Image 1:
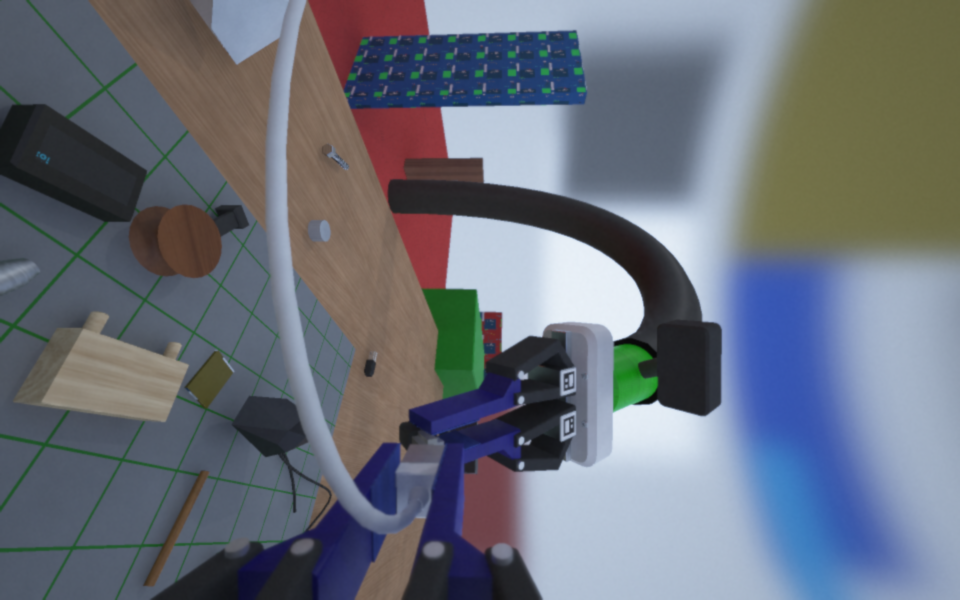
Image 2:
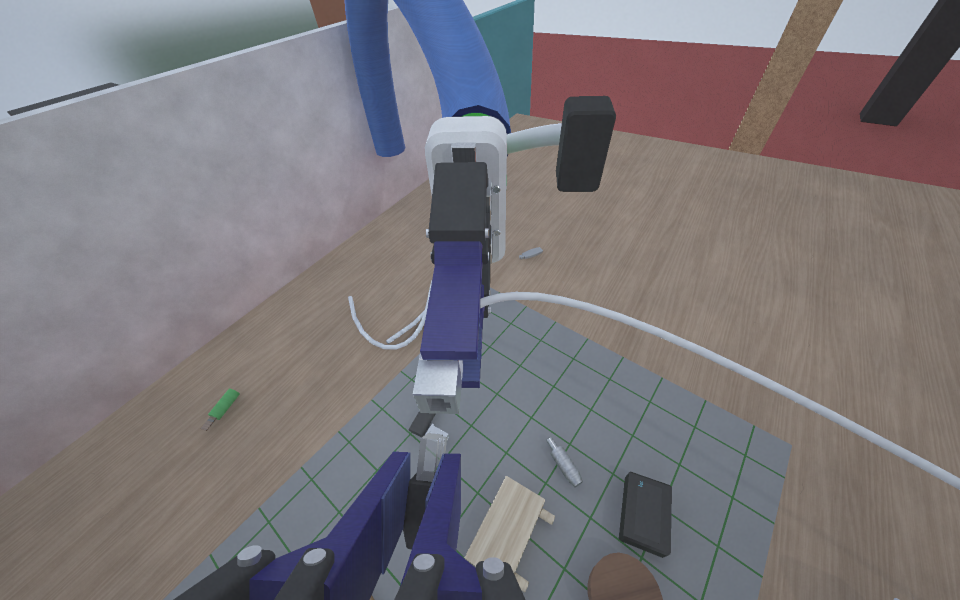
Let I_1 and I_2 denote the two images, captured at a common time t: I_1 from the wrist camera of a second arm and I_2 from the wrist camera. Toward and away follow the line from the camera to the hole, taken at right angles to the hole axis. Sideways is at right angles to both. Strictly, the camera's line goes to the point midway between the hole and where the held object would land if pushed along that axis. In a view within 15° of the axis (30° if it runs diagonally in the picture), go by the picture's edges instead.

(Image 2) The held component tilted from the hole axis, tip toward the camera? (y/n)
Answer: yes
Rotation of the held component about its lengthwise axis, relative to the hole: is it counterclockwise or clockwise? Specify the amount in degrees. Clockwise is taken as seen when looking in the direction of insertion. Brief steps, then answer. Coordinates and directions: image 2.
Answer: Across its tip, its midline runs from [421, 434] to [443, 437]
Matched to the hole, that would run from [421, 434] to [443, 437]
So it's rolled about 0°
=> 0°
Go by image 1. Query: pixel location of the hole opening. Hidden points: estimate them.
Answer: [430, 463]
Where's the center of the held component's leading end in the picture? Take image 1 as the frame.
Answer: [432, 451]
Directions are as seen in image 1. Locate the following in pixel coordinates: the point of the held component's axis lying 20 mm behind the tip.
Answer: [419, 438]
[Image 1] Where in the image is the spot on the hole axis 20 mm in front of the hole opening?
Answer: [438, 443]
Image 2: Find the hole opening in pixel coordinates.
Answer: [436, 405]
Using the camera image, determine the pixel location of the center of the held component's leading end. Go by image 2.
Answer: [432, 436]
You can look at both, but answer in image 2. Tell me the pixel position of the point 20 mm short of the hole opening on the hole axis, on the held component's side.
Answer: [430, 455]
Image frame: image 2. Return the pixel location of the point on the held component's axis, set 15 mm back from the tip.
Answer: [427, 476]
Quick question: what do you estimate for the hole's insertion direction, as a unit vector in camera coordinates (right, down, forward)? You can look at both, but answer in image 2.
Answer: [0.04, -0.75, 0.66]
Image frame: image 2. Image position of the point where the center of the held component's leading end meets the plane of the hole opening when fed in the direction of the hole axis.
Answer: [436, 406]
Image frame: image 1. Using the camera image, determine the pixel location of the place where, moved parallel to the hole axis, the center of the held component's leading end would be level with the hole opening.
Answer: [427, 464]
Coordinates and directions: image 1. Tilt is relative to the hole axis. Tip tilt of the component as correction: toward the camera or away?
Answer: As correction, the tip should be tilted 16° away from the camera.
